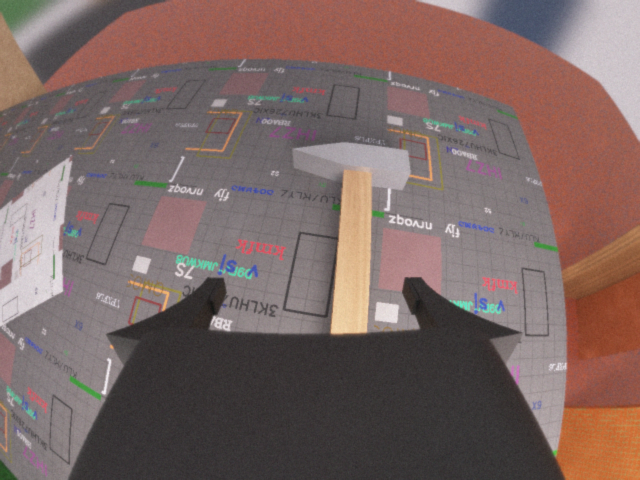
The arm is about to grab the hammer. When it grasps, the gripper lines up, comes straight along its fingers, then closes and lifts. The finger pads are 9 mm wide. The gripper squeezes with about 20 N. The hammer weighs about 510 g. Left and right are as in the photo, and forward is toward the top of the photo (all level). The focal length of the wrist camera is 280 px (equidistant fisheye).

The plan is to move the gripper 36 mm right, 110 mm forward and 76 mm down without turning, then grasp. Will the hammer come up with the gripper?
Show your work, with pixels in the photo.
Open fingertips: (311, 183) and (401, 185)
Their height above the table: 14 mm
Way in: clear.
The fingers overlap it by 15 mm from their tips.
Width at the pads: 25 mm
Once gripped, the pads press on it about 5° from head-on.
Weight: about 510 g
Center of mass: (360, 174)
The pads can hold that.
Answer: Yes.

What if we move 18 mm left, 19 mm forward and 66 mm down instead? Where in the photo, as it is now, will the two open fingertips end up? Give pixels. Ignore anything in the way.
(231, 282) and (346, 283)

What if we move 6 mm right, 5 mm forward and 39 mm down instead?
(255, 294) and (391, 294)
